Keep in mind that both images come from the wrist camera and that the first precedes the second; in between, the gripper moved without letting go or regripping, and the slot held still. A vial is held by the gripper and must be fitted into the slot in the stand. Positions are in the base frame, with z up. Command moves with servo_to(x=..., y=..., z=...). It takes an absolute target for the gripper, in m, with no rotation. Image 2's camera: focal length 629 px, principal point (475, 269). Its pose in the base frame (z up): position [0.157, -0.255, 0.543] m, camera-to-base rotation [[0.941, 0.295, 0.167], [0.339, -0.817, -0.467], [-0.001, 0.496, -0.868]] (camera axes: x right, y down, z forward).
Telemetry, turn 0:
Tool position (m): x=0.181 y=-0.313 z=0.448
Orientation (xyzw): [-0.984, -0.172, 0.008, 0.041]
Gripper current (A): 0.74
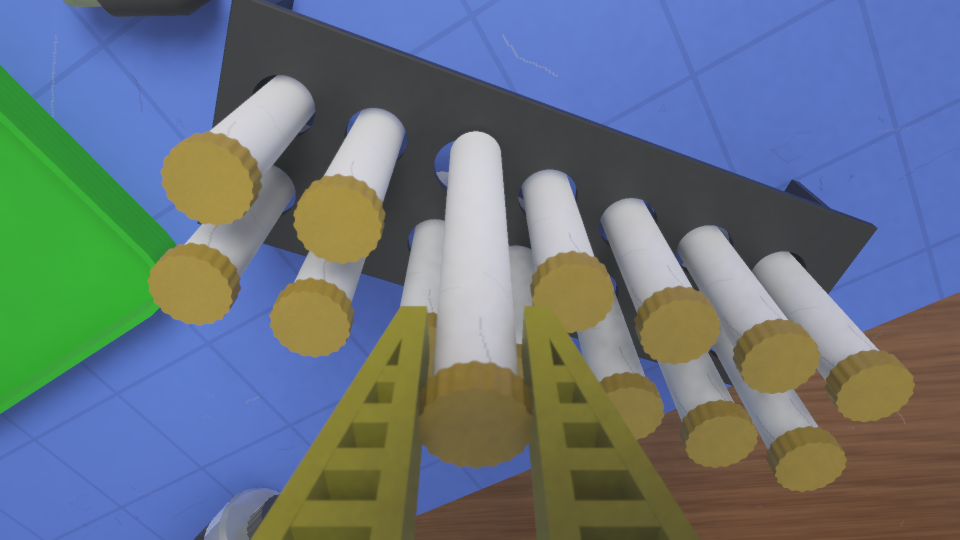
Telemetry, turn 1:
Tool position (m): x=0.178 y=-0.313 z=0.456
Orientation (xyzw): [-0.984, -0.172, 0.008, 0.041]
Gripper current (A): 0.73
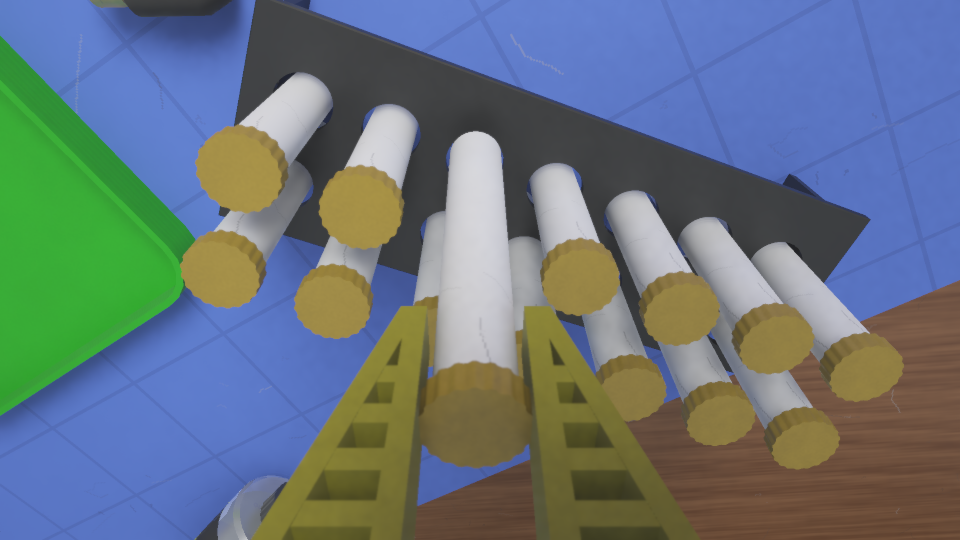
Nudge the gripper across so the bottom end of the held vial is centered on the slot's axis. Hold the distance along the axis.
servo_to(x=0.180, y=-0.318, z=0.456)
